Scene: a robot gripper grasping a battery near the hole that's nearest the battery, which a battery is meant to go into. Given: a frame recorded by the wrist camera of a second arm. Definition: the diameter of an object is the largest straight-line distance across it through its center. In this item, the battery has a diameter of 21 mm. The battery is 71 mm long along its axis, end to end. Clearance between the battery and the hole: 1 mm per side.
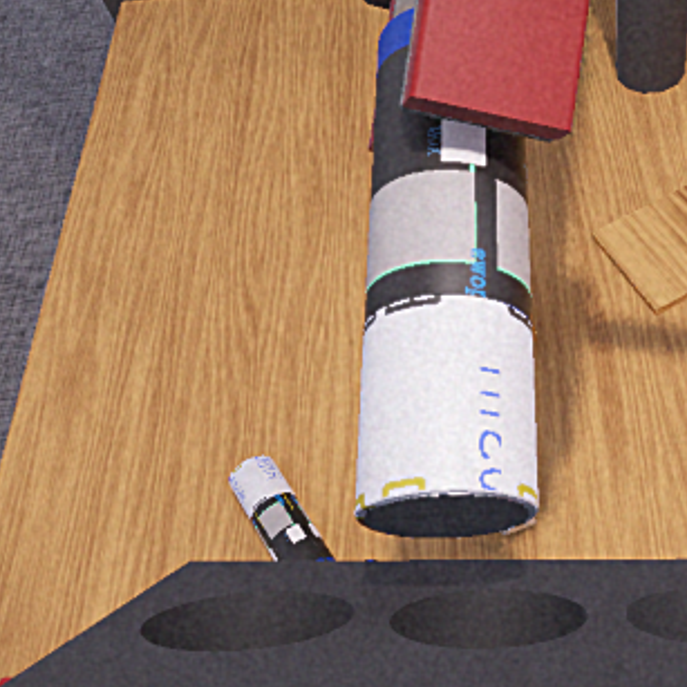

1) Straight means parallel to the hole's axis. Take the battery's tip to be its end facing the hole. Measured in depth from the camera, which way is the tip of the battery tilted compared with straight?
Toward the camera
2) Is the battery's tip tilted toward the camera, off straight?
Yes.
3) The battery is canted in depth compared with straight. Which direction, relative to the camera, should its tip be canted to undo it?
Away from the camera
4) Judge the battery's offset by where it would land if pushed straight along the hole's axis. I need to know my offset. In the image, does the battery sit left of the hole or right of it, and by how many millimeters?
Left of it, 5 mm
